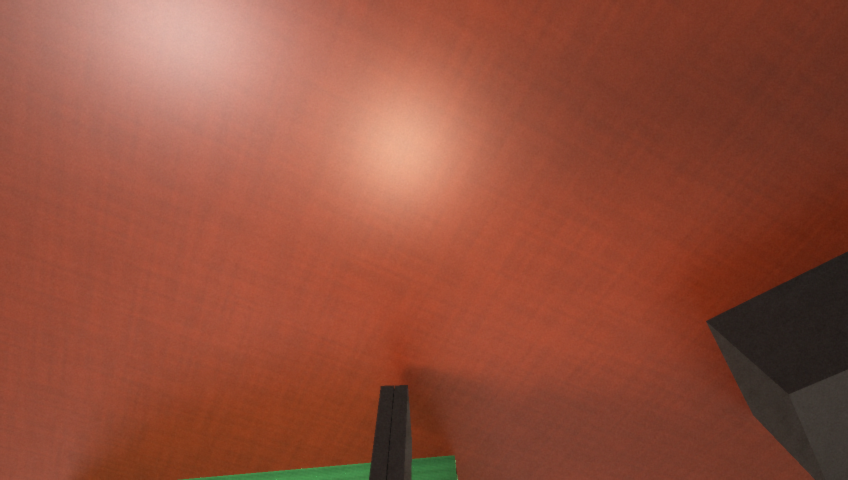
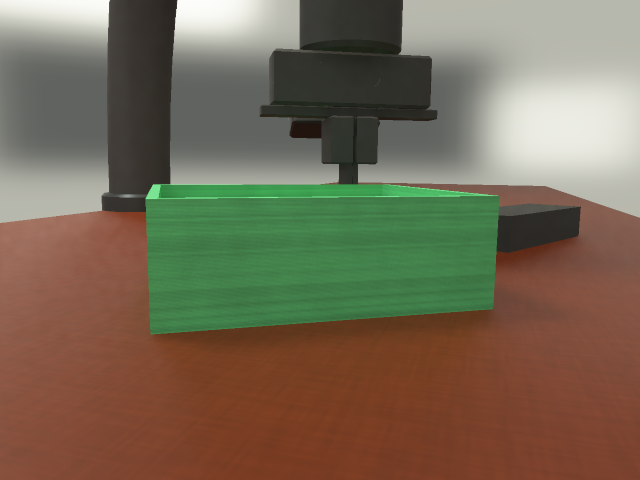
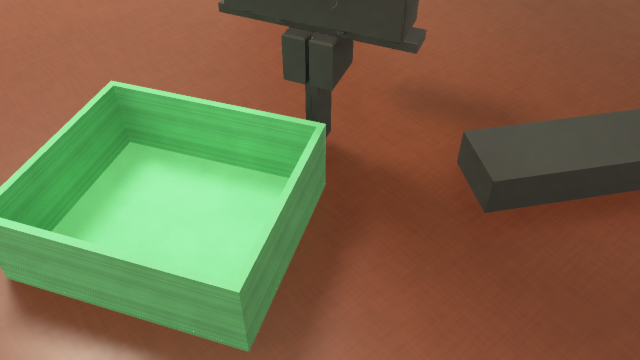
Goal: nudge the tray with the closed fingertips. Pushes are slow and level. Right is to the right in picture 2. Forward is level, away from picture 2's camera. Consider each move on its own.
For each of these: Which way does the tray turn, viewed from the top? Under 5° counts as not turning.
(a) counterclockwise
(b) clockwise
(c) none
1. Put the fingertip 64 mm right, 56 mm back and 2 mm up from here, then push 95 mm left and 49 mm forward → a
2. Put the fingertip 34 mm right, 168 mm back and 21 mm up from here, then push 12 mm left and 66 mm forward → a
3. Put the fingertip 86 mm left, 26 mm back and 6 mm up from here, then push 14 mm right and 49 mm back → a
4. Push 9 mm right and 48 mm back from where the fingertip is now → b
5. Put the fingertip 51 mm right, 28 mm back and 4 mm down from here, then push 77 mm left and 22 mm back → a
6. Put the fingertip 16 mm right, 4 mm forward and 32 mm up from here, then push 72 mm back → b
